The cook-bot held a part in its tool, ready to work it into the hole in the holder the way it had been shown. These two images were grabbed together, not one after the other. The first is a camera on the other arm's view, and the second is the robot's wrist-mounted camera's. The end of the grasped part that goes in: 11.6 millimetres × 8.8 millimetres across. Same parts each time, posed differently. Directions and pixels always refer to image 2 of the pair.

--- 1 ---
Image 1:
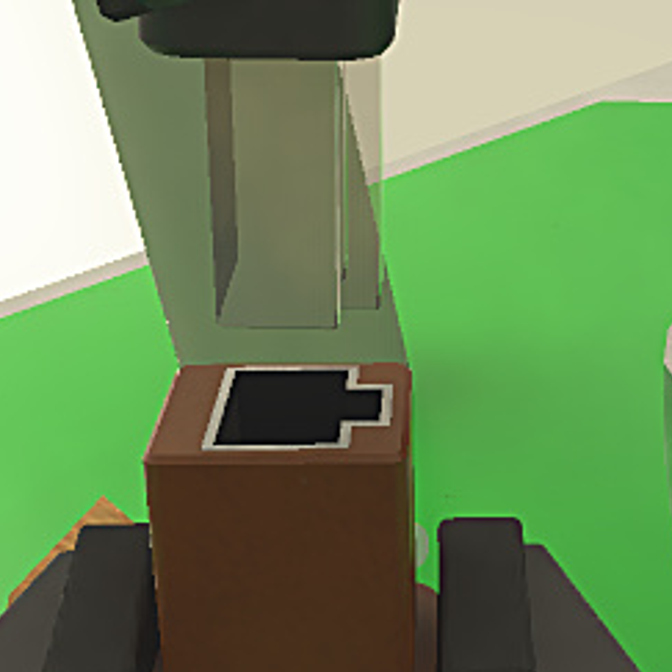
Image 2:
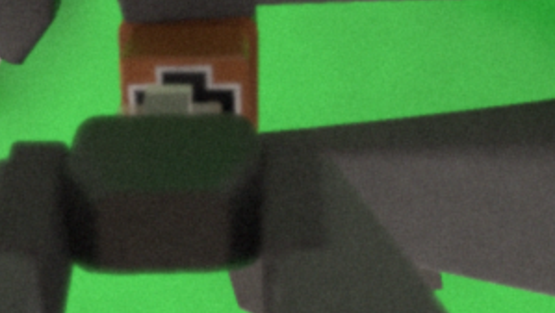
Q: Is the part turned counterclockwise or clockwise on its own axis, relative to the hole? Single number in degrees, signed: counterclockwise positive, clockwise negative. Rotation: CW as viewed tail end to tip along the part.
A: 0
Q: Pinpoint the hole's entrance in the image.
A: (185, 117)
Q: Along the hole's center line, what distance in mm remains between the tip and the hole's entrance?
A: 6.2 mm

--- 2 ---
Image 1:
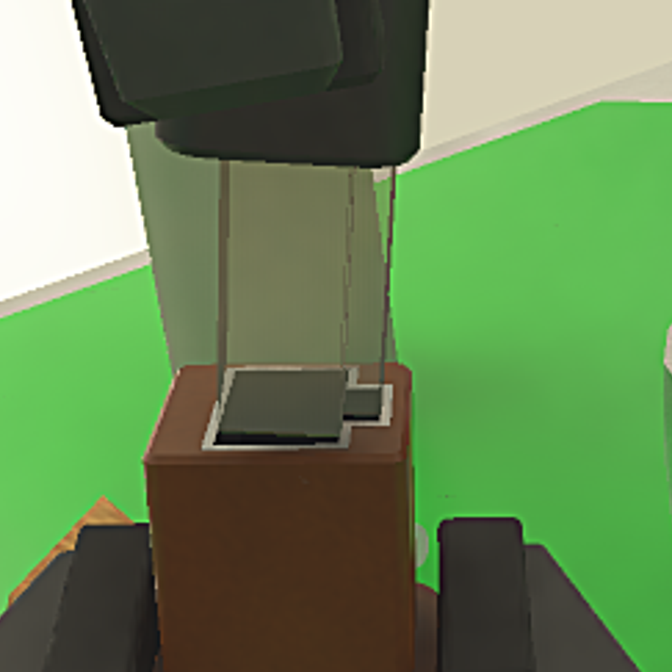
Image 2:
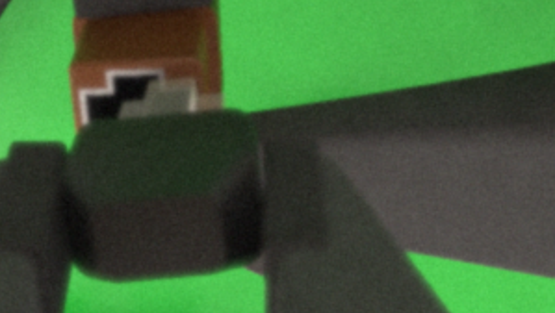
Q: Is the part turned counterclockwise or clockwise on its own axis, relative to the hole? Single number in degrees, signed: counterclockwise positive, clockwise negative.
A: 3
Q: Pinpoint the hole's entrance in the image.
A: (139, 120)
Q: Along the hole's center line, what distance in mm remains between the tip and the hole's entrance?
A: 2.3 mm

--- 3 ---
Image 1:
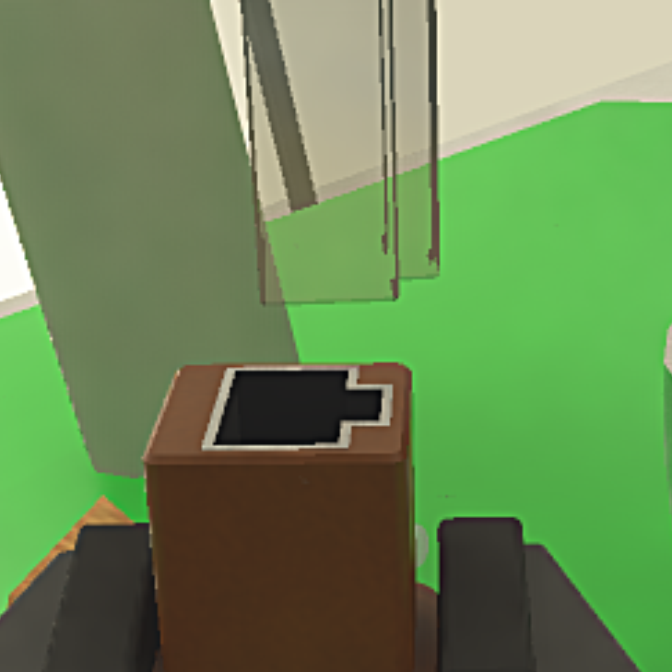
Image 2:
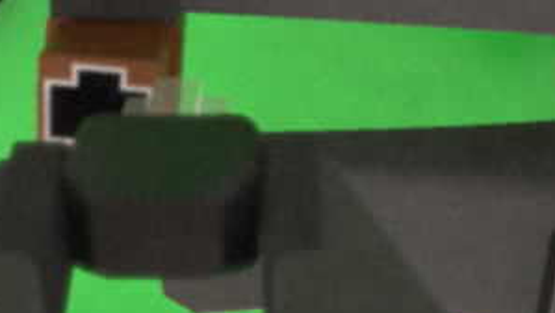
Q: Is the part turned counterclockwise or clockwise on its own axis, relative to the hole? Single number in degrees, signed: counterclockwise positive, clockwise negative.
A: 5
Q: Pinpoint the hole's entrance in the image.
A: (97, 114)
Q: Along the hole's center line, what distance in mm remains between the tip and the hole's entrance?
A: 11.3 mm

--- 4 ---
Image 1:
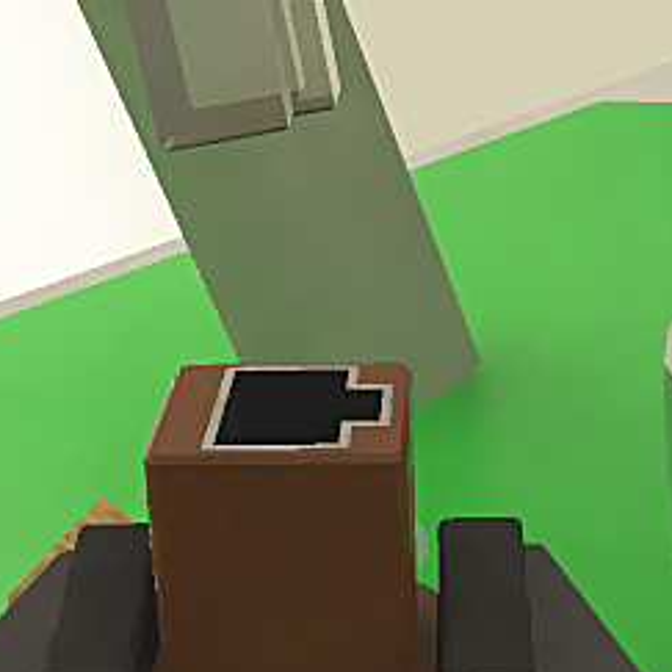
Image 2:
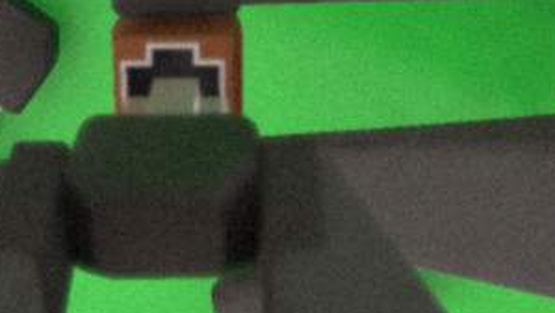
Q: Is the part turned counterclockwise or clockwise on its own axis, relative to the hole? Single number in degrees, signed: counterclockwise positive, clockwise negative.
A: 0
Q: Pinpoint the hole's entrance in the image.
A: (173, 92)
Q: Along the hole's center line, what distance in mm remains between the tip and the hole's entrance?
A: 16.7 mm

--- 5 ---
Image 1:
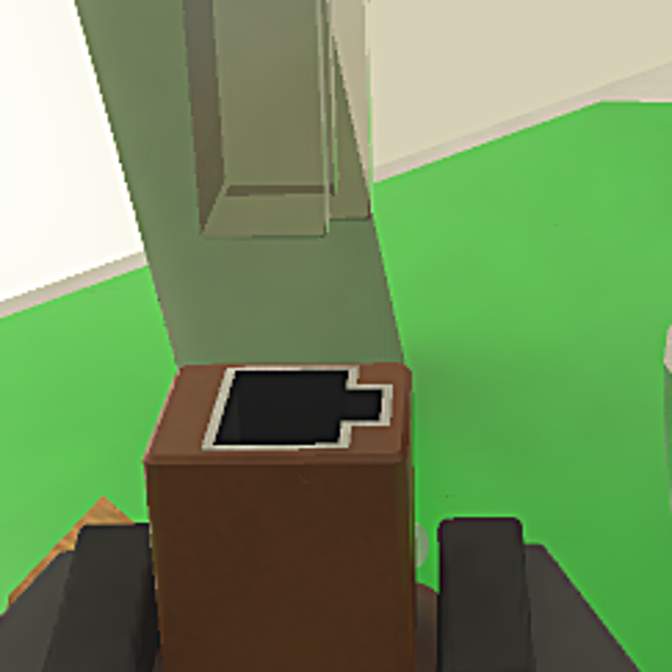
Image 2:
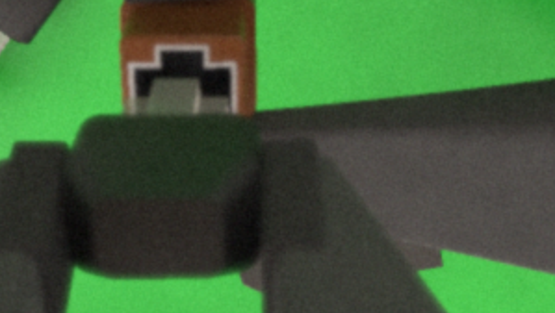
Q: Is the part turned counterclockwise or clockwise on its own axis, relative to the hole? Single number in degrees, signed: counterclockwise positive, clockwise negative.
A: 0
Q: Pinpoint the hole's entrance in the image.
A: (183, 94)
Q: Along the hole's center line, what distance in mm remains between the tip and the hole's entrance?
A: 11.5 mm
